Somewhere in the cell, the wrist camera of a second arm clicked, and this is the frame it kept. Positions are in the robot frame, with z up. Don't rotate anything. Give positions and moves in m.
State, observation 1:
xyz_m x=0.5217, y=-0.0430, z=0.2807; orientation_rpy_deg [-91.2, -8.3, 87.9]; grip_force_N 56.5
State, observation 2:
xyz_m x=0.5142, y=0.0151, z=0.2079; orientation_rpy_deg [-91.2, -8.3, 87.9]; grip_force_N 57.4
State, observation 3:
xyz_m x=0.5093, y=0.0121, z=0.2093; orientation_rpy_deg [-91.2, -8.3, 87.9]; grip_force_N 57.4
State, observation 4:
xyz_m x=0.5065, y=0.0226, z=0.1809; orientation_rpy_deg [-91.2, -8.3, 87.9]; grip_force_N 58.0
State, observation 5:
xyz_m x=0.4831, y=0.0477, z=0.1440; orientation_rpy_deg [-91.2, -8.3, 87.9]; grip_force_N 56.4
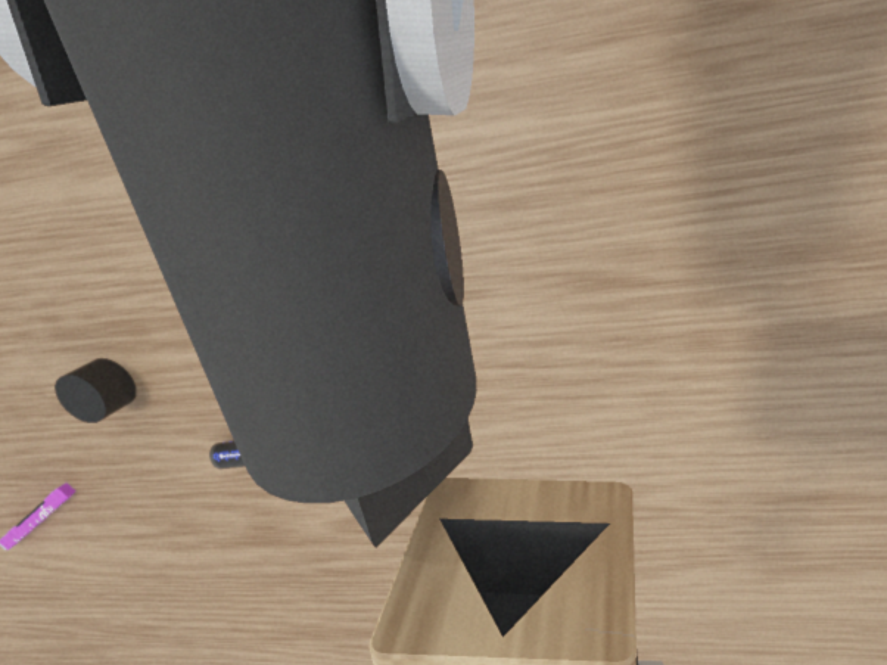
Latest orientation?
[-91.2, -8.3, 87.9]
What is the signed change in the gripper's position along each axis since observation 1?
x=-0.0386, y=0.0907, z=-0.1367
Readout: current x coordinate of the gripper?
0.4831 m
